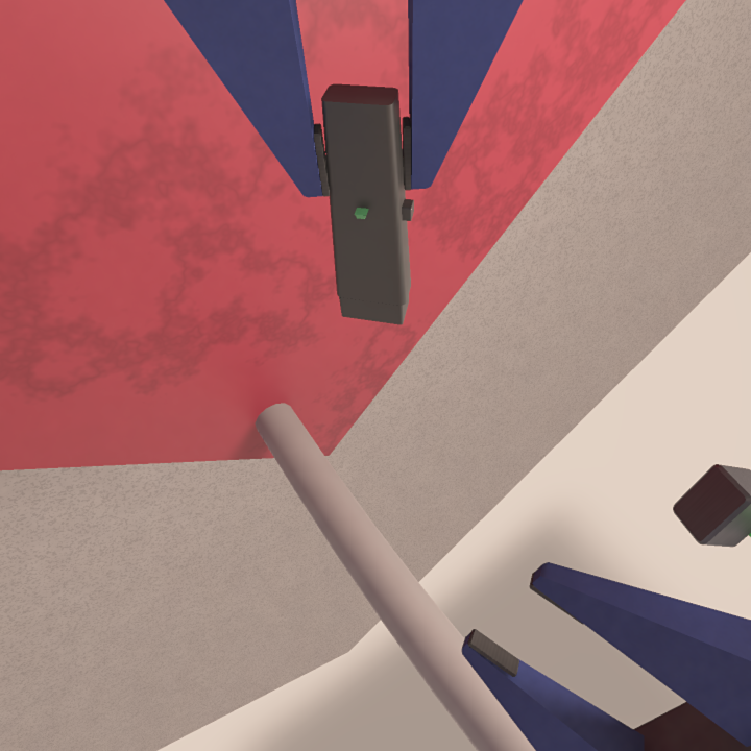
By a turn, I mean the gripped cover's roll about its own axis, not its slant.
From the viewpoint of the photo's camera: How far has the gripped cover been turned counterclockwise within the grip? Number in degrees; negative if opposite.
-15.8

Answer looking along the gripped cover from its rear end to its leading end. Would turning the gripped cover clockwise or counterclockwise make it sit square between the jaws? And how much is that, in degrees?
Counterclockwise, 15.8°

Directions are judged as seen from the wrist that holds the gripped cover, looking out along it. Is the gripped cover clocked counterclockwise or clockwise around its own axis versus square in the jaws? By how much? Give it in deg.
Clockwise, 15.8°
